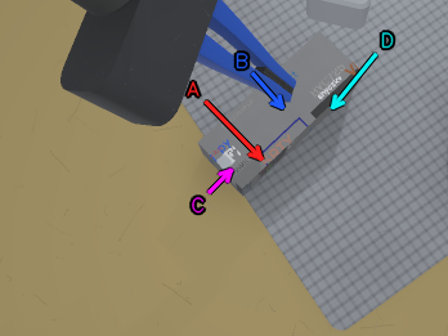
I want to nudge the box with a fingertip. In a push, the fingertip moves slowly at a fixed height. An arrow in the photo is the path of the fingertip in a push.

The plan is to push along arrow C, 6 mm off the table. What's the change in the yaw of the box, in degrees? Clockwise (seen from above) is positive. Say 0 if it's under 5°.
0
